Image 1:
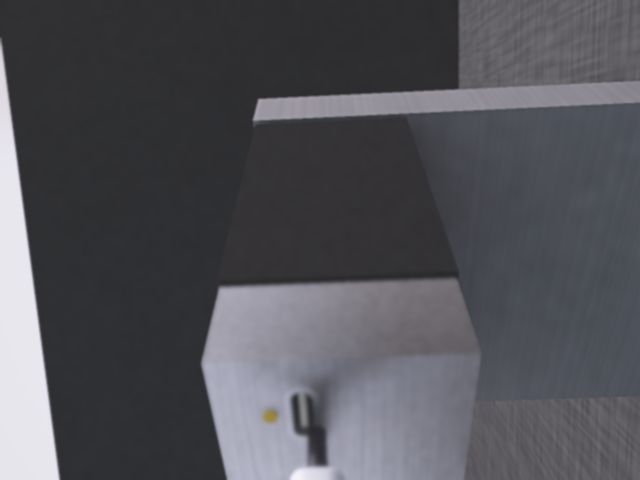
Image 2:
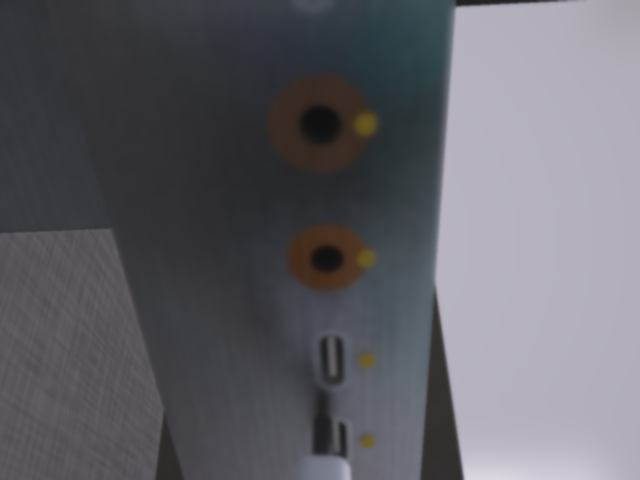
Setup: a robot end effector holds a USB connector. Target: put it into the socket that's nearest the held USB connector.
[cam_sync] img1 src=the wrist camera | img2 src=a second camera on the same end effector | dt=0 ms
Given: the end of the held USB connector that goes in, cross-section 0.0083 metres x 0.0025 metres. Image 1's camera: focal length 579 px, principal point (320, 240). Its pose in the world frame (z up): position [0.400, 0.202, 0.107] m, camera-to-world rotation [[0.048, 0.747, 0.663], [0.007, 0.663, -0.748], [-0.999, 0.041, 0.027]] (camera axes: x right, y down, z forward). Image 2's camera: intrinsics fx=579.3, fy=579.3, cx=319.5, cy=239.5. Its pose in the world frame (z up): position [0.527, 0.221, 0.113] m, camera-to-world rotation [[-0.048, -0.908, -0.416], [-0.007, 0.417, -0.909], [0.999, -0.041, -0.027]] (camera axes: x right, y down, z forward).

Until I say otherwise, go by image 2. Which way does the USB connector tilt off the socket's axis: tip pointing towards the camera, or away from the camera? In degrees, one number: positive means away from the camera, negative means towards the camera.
0
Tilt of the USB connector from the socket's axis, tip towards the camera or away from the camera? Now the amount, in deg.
0°
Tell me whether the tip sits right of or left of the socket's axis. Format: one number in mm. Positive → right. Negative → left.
-1.8
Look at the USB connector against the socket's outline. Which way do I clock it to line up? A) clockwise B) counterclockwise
B
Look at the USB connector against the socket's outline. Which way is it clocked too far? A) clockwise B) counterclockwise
A
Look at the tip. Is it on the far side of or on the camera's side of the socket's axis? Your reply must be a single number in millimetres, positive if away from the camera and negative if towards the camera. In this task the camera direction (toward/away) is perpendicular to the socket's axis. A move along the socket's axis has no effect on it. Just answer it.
-3.9
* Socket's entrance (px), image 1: (302, 414)
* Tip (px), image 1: (317, 444)
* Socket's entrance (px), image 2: (336, 441)
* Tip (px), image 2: (322, 433)
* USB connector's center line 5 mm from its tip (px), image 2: (322, 467)
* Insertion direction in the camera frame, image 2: [0.00, -0.55, 0.84]
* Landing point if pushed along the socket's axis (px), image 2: (322, 423)
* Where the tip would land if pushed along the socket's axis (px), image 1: (317, 433)
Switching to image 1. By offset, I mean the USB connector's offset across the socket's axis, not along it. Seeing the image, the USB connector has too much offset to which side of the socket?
The right
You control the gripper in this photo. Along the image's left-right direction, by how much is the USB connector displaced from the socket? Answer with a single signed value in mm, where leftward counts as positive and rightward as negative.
-2.0 mm
